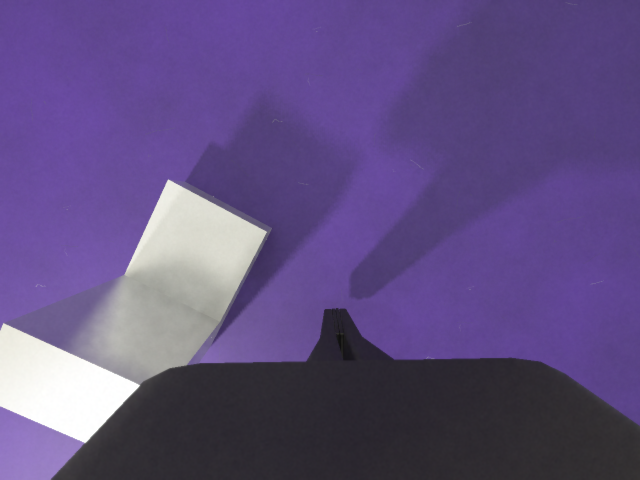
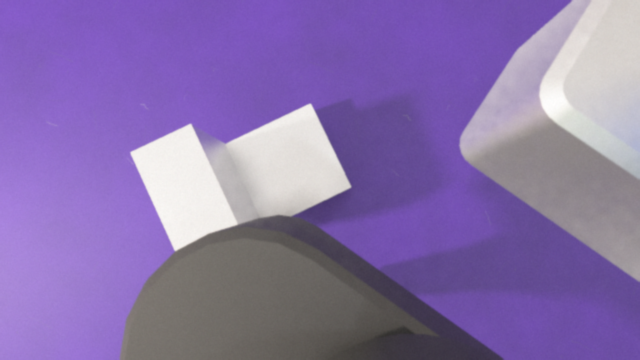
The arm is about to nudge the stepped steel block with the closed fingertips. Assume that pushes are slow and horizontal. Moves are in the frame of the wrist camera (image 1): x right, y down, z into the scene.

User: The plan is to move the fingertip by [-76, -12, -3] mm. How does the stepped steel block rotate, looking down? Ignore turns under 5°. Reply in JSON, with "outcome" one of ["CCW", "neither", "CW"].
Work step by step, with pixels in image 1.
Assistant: The push goes from [335, 321] to [190, 299].
In image 1, it goes mostly left.
The center of mass is at [161, 307]. Projected to the push's height, it's at [175, 297].
The push's line passes through the center of mass.
Pushing left, through the center of mass, slides it with almost no turn.
Answer: {"outcome": "neither"}

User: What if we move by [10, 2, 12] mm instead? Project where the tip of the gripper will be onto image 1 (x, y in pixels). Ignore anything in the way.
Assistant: [351, 318]
